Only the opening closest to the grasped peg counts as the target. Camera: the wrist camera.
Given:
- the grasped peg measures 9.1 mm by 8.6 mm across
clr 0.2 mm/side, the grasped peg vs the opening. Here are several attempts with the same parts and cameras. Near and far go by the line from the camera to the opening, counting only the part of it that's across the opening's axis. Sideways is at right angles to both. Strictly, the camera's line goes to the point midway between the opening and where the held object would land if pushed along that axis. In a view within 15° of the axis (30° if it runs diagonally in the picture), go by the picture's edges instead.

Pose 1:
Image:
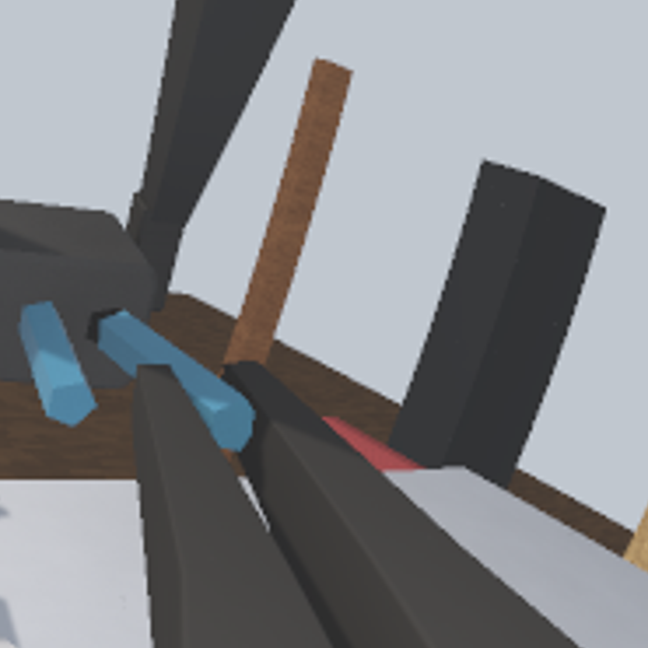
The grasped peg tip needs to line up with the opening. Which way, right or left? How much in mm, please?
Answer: 1 mm left

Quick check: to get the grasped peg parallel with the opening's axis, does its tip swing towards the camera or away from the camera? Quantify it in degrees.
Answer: 4 deg towards

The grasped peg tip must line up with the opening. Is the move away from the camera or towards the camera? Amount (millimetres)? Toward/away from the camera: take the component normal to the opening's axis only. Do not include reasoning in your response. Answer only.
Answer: 2 mm away

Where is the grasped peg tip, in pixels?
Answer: x=117, y=332

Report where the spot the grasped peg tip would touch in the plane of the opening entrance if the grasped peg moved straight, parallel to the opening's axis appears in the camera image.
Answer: x=108, y=316

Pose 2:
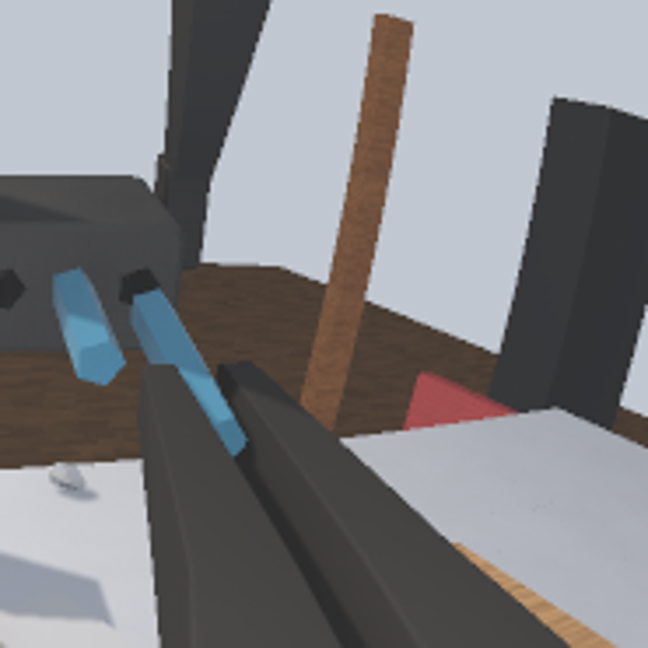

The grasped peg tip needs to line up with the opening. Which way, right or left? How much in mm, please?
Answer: 0 mm

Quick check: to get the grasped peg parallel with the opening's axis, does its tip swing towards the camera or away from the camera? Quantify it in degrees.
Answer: 0 deg

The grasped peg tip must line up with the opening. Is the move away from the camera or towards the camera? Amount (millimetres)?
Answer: 0 mm

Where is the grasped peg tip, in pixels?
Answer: x=150, y=309

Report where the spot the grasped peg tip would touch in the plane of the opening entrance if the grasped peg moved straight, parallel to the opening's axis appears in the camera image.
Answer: x=139, y=288

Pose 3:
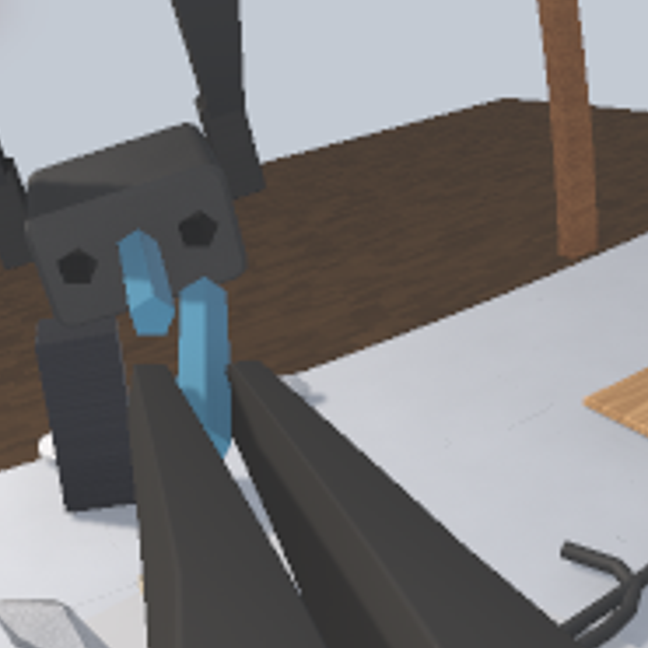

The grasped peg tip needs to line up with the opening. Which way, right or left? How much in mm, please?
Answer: 4 mm right

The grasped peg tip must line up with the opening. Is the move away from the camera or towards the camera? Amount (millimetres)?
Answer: 1 mm towards

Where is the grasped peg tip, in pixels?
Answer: x=203, y=297

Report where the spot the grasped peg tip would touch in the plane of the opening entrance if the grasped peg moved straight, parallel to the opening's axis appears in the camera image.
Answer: x=184, y=241

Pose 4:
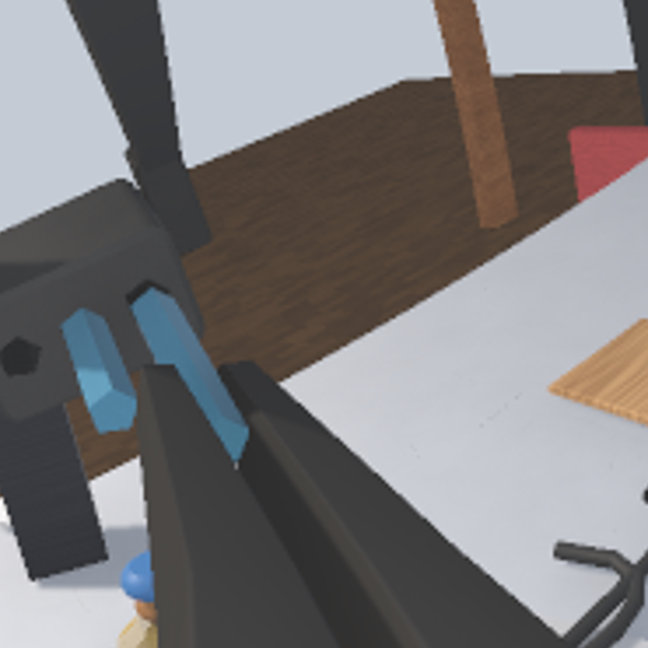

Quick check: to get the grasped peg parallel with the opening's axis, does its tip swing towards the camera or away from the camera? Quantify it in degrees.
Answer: 0 deg

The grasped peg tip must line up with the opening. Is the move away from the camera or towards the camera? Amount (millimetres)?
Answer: 0 mm

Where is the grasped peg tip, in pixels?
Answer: x=152, y=309

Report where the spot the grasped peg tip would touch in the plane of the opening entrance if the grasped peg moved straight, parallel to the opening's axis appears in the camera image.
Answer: x=147, y=300

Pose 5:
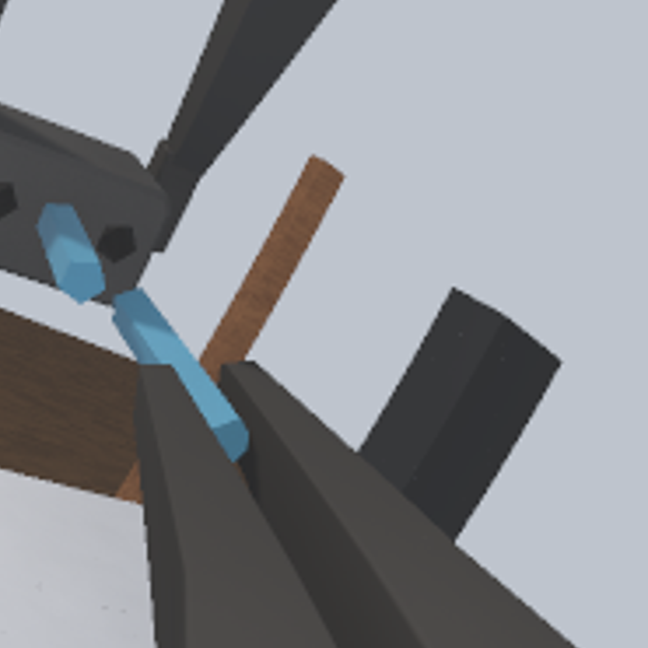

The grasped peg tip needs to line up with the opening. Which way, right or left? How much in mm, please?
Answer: 4 mm right

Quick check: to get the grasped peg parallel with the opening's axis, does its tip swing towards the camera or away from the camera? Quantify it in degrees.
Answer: 4 deg away

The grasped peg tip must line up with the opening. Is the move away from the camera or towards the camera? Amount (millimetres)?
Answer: 3 mm towards

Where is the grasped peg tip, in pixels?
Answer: x=131, y=308

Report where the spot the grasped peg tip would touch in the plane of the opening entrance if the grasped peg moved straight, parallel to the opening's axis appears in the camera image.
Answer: x=107, y=260

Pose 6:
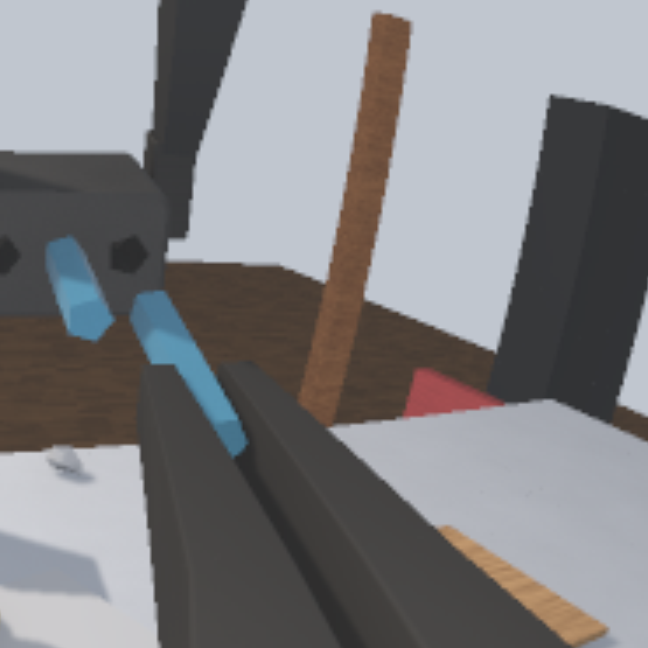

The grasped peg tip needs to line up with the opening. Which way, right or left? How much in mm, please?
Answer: 1 mm right

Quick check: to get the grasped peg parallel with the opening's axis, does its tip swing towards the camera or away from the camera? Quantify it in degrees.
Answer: 0 deg

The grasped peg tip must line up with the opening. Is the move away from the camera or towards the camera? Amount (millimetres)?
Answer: 2 mm towards

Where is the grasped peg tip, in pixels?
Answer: x=151, y=309

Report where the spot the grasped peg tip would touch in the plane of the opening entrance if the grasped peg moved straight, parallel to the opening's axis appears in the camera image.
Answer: x=126, y=264

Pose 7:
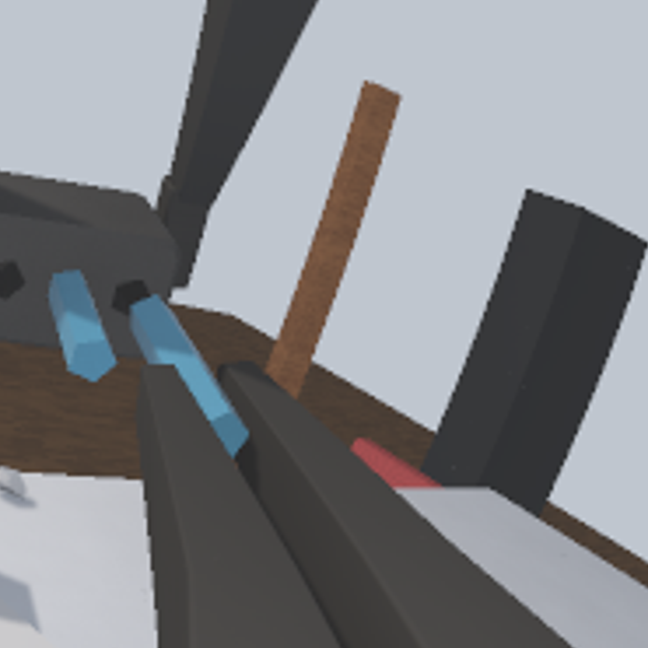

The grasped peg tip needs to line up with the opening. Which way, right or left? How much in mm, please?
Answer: 2 mm left

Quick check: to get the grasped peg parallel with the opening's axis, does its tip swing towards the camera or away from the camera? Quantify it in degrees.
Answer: 2 deg towards

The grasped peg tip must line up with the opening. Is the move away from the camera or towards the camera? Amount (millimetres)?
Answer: 4 mm away

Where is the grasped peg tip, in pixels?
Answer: x=149, y=315

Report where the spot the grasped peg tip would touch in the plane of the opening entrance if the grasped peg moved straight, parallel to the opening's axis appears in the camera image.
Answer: x=131, y=279

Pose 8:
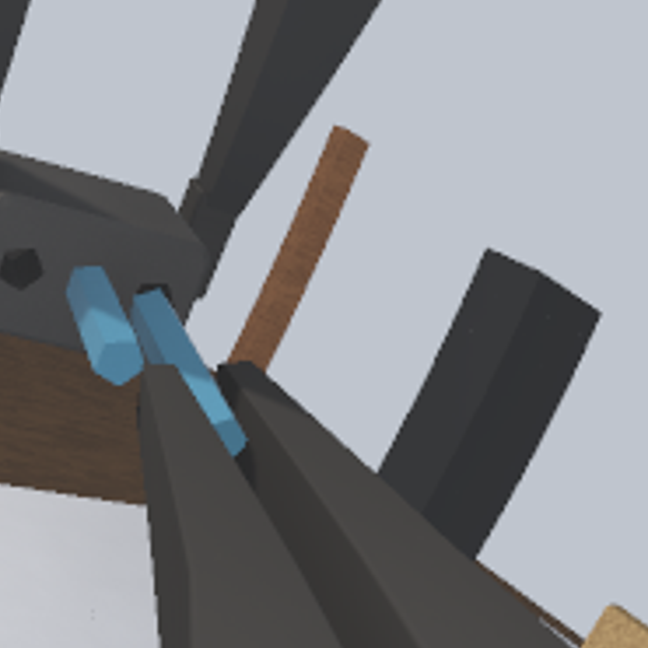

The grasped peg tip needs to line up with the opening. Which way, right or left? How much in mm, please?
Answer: 1 mm right

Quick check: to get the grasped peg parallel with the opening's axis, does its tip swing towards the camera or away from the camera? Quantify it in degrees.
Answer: 0 deg

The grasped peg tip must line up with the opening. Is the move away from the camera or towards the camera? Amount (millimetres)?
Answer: 1 mm away

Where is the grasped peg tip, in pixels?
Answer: x=150, y=309

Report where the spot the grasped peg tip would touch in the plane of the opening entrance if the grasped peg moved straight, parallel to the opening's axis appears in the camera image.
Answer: x=144, y=299
